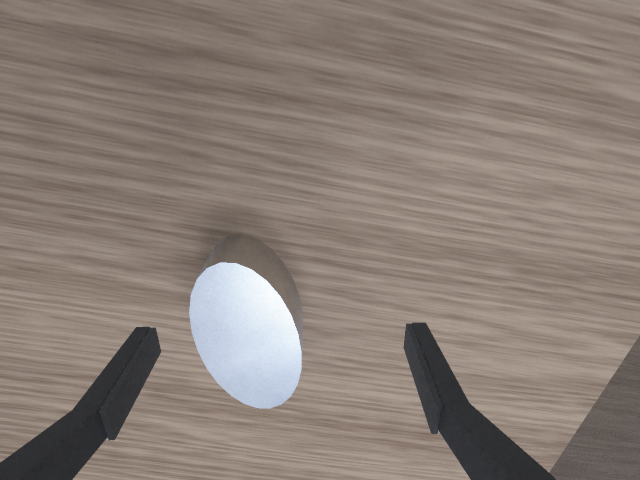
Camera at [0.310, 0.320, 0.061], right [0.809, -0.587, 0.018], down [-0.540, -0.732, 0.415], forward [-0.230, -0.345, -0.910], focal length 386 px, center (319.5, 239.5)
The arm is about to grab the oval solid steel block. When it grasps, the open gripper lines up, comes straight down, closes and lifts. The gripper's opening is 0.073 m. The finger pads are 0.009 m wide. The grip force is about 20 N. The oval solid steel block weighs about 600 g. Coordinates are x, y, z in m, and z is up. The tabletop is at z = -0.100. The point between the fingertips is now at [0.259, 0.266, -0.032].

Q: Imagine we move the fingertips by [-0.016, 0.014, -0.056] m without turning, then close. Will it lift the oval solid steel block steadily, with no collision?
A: No
